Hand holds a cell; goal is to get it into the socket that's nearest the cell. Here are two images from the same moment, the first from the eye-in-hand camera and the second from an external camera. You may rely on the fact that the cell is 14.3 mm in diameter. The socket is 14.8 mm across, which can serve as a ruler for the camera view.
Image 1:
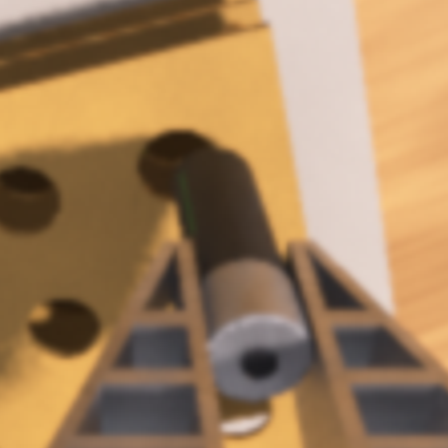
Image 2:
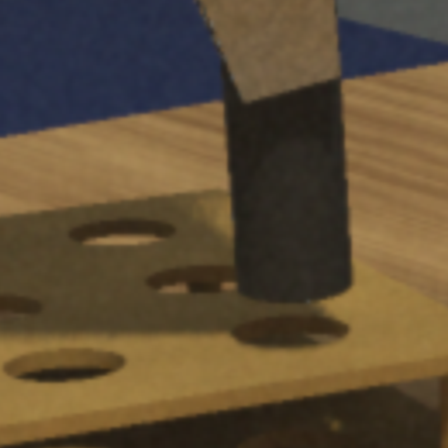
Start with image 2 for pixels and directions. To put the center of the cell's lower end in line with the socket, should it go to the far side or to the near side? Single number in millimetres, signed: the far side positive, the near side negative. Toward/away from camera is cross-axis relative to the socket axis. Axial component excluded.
5

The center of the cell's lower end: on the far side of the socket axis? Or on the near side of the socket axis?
near side

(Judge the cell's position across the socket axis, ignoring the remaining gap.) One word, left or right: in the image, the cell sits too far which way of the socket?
right

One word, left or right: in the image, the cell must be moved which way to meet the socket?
left
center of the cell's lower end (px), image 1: (212, 182)
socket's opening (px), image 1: (178, 166)
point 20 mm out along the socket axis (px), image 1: (186, 220)
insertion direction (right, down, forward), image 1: [0.03, -0.51, 0.86]
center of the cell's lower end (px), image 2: (295, 288)
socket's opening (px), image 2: (290, 331)
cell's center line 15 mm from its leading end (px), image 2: (287, 170)
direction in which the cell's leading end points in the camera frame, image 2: [0.00, 0.92, 0.38]
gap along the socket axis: 7 mm
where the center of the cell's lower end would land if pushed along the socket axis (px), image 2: (298, 342)
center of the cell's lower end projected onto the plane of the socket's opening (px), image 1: (209, 165)

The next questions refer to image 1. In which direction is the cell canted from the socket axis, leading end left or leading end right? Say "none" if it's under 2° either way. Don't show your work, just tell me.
none

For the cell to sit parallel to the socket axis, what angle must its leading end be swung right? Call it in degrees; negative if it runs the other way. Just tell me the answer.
1
